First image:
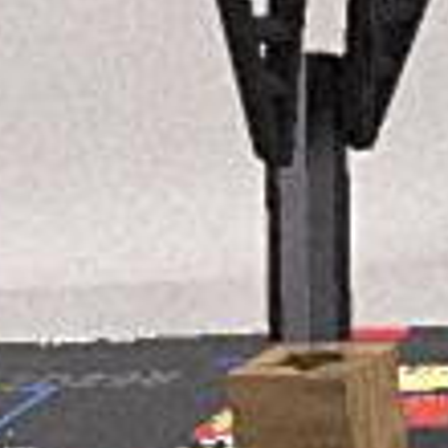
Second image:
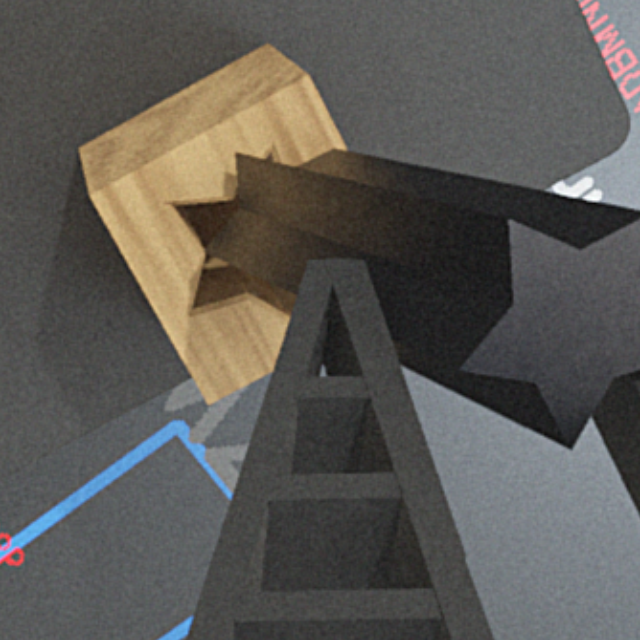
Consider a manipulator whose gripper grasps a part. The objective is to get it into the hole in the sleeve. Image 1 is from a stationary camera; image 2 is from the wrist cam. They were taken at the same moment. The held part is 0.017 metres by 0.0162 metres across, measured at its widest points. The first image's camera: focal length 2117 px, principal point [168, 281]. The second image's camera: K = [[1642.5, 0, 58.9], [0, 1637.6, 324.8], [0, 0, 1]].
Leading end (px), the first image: [309, 341]
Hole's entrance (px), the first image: [311, 359]
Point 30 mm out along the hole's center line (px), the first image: [295, 212]
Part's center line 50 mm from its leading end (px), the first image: [305, 93]
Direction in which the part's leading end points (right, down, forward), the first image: [0.02, 1.00, 0.00]
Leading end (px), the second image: [283, 221]
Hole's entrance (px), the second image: [257, 244]
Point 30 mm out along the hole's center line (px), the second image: [308, 327]
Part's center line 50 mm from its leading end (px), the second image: [521, 303]
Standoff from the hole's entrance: 2.8 mm
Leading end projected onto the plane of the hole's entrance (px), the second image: [279, 215]
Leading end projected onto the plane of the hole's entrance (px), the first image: [311, 355]
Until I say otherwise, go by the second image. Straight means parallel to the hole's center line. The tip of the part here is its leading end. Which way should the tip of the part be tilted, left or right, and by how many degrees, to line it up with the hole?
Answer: Right, 10 degrees
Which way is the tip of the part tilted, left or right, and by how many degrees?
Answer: Left, 10 degrees
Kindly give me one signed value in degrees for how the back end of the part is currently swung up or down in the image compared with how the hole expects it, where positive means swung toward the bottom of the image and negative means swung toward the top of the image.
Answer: -6°
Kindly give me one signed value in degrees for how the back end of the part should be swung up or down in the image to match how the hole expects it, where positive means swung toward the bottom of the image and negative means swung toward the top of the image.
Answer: +6°
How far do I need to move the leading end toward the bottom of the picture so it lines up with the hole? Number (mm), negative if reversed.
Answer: 3.1
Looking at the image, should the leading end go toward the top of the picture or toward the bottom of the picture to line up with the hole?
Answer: Down
